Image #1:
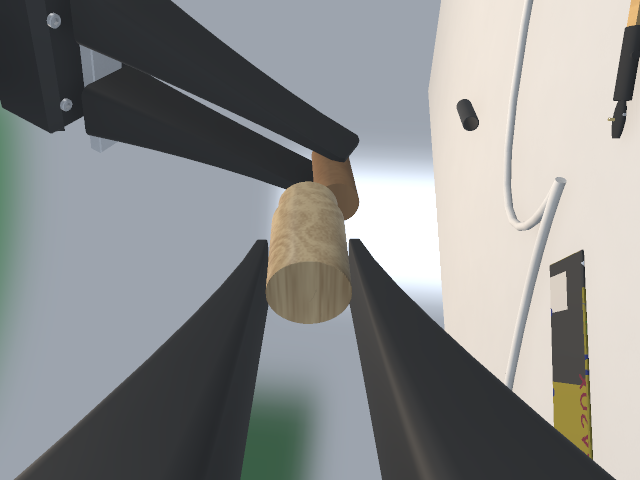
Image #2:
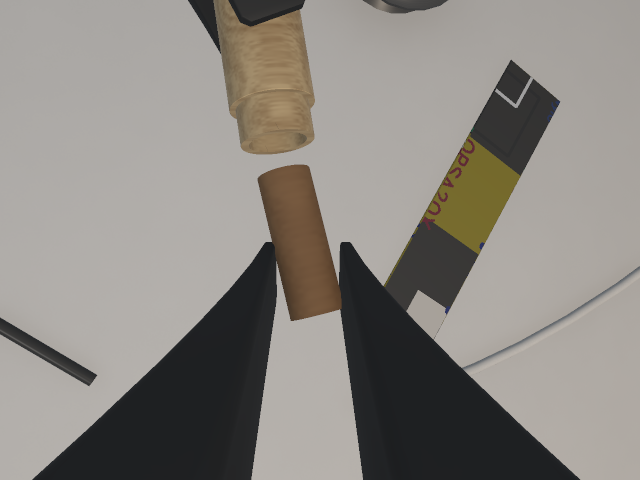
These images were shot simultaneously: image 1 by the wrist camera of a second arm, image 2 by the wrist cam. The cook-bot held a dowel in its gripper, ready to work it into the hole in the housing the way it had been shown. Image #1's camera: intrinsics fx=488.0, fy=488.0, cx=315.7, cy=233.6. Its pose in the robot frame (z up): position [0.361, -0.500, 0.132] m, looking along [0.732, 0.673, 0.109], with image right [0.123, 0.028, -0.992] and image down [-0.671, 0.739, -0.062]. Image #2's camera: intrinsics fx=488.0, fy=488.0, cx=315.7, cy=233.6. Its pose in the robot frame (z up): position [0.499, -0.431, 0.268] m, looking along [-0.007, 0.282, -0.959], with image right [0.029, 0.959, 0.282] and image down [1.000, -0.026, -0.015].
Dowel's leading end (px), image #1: (337, 203)
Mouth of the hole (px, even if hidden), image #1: (308, 207)
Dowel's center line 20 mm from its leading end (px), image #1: (333, 175)
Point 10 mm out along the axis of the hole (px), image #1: (307, 189)
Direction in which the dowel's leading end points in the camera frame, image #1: [0.04, 0.54, -0.84]
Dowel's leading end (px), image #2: (283, 173)
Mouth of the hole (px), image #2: (278, 142)
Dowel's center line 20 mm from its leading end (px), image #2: (301, 247)
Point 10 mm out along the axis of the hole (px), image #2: (284, 182)
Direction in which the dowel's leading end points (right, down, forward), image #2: [-0.24, -0.96, 0.12]
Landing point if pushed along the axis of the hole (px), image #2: (280, 153)
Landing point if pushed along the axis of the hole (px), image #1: (338, 212)
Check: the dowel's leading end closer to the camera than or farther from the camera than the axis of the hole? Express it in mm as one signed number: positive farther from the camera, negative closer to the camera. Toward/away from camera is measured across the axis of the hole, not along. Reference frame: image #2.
9.6
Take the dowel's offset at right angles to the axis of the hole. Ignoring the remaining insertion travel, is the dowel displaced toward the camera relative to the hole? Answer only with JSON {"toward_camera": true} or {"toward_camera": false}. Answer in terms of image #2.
{"toward_camera": false}
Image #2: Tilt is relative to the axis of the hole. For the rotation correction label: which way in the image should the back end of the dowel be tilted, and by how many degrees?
Left, 5°
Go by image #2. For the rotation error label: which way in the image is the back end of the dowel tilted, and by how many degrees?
Right, 5°
